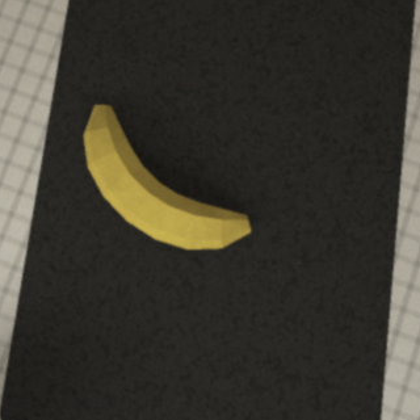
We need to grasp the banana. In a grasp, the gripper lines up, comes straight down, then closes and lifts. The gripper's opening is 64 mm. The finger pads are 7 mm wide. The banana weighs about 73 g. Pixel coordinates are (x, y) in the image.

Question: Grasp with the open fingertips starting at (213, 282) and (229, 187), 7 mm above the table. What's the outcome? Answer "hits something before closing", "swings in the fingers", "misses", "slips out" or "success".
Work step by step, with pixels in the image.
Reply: Way in: clear.
The fingers overlap it by 16 mm from their tips.
Width at the pads: 26 mm
Once gripped, the pads press on it head-on.
Weight: about 73 g
Center of mass: (150, 192), 54 mm horizontally from the middle of where it's gripped
The pads can hold that.
Answer: success
